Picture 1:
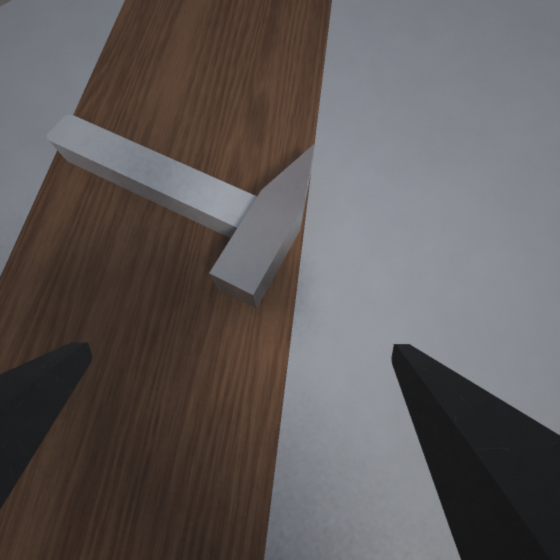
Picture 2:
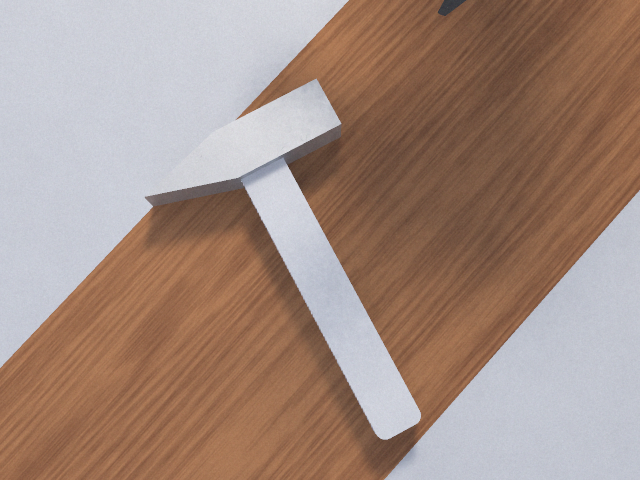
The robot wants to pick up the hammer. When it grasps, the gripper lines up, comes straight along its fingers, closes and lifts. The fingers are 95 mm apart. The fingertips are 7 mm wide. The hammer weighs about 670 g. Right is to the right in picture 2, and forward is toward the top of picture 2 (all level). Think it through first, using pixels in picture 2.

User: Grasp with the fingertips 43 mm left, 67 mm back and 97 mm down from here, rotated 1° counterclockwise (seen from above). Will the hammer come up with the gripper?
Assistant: Open fingertips: (211, 94) and (347, 185)
Their height above the table: 9 mm
Way in: clear.
The fingers overlap it by 32 mm from their tips.
Width at the pads: 43 mm
Once gripped, the pads press on it head-on.
Weight: about 670 g
Center of mass: (263, 158)
The pads can hold that.
Answer: Yes
